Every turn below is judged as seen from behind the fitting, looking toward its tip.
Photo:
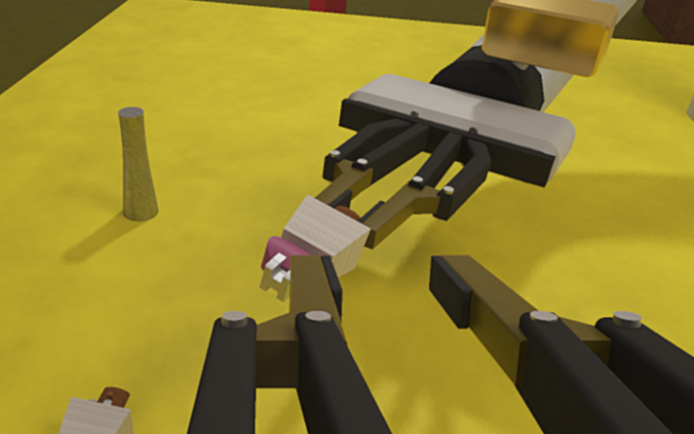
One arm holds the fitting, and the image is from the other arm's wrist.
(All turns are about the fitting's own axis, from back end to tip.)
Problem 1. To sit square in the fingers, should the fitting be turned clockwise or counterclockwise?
clockwise
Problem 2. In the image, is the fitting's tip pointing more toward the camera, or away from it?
toward
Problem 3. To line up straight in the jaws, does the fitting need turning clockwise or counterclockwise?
clockwise
